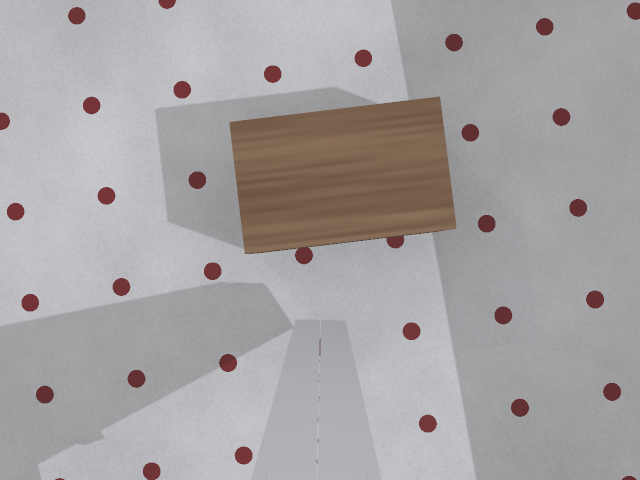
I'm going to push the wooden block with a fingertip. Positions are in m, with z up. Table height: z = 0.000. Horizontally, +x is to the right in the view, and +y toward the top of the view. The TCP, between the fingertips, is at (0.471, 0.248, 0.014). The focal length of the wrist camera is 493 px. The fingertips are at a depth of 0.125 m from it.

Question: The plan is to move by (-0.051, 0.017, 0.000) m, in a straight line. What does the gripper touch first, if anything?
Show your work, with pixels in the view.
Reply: Path of the gripper's tip: (320, 332) to (118, 264)
Height above the table: 0.014 m to 0.014 m
Nothing is in the way.
Answer: Nothing
